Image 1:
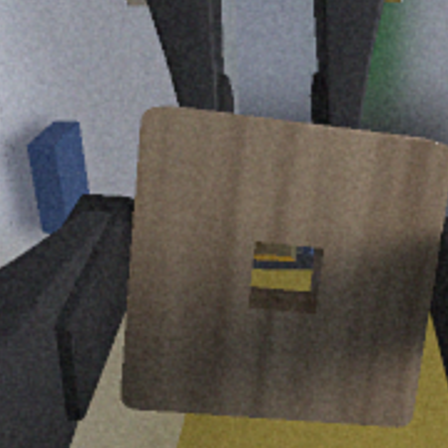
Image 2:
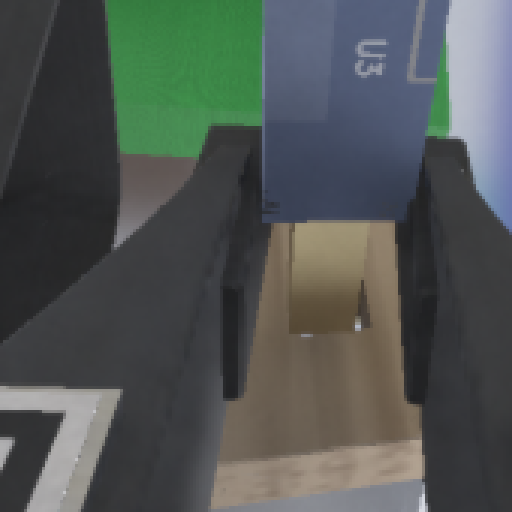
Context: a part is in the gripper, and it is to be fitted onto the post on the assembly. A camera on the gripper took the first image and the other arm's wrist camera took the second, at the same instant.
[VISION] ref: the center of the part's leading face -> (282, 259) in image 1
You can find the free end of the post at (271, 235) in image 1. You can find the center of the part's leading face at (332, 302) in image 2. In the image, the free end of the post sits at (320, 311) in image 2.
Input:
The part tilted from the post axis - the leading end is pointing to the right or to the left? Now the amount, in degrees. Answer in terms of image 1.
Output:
2.9 degrees left
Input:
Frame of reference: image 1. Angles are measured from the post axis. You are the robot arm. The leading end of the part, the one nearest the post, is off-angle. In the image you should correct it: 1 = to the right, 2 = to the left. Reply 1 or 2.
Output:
1
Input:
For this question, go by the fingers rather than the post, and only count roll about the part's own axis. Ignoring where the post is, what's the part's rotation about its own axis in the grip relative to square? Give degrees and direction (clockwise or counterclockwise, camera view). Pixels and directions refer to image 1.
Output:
3.3° clockwise
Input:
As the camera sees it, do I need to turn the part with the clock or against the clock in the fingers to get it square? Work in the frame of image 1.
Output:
against
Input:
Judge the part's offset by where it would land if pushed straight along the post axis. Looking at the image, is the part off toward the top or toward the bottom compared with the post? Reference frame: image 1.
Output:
It's off toward the bottom of the image.
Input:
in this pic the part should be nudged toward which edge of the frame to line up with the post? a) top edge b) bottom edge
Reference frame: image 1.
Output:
a
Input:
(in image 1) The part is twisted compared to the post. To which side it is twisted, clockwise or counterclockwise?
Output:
Clockwise
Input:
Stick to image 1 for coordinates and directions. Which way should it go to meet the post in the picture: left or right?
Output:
Left
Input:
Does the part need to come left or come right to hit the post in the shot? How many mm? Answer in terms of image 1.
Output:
Left, 2 mm
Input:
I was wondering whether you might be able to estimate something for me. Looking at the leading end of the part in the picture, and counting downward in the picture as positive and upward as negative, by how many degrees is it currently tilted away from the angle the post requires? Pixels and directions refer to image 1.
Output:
-1.9°
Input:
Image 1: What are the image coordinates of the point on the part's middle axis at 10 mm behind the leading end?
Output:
(285, 275)
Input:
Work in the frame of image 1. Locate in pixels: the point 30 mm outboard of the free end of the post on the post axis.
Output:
(263, 277)
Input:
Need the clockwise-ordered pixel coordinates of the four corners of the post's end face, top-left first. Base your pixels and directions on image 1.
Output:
(251, 213), (292, 216), (290, 256), (249, 254)
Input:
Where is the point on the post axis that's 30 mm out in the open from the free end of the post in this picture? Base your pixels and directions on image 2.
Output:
(309, 429)
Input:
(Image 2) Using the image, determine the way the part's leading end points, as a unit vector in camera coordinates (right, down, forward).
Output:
[0.08, -0.70, -0.71]
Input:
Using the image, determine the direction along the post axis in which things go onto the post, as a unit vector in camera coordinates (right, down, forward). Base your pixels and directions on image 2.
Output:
[0.13, -0.72, -0.68]
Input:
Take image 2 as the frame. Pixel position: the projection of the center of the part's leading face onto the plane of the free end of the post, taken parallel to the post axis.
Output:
(334, 291)
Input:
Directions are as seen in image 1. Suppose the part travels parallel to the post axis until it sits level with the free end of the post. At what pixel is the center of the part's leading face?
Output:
(283, 256)
